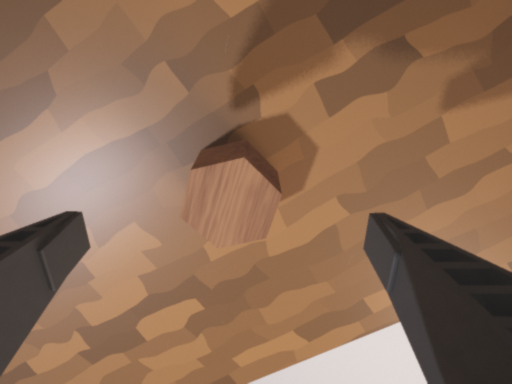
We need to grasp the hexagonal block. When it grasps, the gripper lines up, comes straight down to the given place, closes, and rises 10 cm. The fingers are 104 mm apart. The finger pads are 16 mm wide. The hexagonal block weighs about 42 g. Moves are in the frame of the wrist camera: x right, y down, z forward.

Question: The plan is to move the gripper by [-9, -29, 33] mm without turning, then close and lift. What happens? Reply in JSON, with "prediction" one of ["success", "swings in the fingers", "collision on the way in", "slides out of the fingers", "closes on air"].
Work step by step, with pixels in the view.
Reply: Open fingertips: [105, 161] and [324, 162]
Their height above the table: 40 mm
Way in: clear.
Between the pads: nothing. They close 6 mm short of it.
Answer: {"prediction": "closes on air"}

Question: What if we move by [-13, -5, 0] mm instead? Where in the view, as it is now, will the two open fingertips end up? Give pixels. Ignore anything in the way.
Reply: [52, 216] and [331, 218]

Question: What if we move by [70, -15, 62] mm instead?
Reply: [268, 190] and [451, 191]
